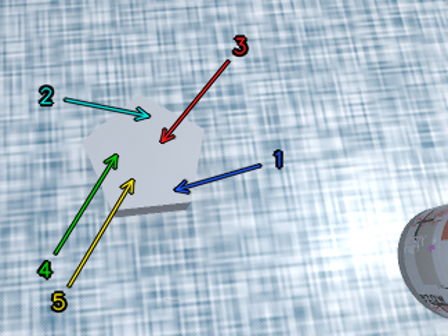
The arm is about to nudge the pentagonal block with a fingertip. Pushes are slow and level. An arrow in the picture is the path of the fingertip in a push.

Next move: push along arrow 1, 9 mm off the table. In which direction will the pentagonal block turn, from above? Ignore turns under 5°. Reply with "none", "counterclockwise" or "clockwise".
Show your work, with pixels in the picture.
The push goes from (259, 165) to (176, 189).
In the picture, it goes mostly left.
The center of mass is at (145, 160).
The push's line passes below the center of mass.
Pushing left, below the center of mass, turns it clockwise.
Answer: clockwise
